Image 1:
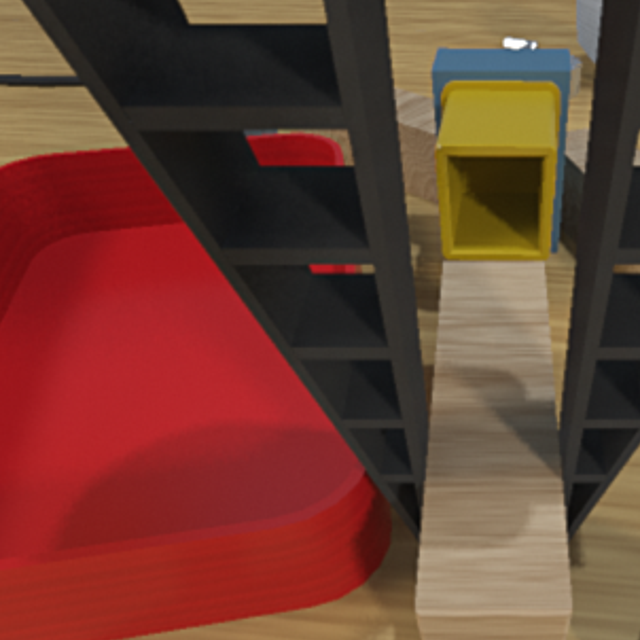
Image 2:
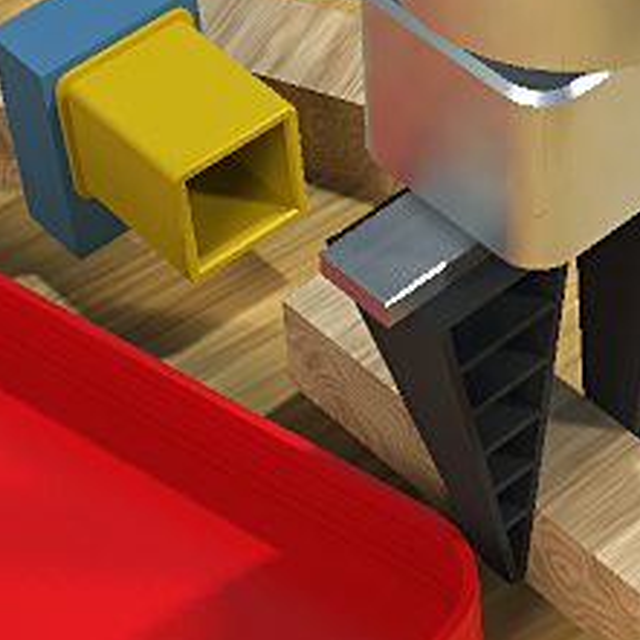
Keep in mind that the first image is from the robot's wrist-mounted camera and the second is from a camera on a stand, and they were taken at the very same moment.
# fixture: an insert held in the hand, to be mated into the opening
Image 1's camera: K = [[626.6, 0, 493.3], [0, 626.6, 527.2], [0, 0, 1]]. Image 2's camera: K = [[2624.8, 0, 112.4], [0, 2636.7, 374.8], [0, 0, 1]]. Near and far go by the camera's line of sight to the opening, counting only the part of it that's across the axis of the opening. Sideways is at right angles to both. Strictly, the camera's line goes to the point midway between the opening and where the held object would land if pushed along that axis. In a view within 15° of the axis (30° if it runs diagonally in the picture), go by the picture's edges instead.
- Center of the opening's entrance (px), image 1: (495, 207)
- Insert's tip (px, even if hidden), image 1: (493, 304)
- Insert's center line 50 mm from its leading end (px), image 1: (493, 439)
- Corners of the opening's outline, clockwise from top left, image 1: (446, 157), (544, 158), (539, 252), (452, 251)
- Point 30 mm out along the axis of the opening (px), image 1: (490, 264)
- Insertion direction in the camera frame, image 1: [0.04, -0.79, 0.61]
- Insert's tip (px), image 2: (329, 306)
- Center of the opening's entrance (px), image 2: (243, 196)
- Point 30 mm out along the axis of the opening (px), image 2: (333, 272)
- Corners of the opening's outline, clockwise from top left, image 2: (187, 182), (286, 121), (296, 209), (201, 270)
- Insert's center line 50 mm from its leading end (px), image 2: (498, 443)
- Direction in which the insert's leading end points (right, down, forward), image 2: [-0.62, -0.55, 0.56]
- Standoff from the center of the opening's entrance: 26.6 mm
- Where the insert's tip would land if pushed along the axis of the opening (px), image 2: (251, 239)
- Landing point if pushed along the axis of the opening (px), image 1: (497, 252)
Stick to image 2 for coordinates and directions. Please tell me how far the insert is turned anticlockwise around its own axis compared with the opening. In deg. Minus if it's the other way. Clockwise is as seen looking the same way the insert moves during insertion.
-1
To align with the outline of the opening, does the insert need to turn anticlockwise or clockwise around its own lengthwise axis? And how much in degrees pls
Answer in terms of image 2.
Anticlockwise, 1°
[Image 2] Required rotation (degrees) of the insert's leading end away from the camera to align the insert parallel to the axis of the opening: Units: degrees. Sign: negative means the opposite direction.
3
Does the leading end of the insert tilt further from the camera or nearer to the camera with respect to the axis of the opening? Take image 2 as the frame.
Nearer
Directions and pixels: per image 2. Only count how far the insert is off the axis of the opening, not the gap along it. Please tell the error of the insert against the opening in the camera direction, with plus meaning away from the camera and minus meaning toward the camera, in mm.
+11.9 mm
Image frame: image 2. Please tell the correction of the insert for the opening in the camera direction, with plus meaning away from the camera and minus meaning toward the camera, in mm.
-11.9 mm
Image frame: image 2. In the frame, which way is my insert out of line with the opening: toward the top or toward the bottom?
bottom
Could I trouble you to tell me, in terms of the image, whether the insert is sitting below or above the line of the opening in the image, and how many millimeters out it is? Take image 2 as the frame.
Below, 5.8 mm
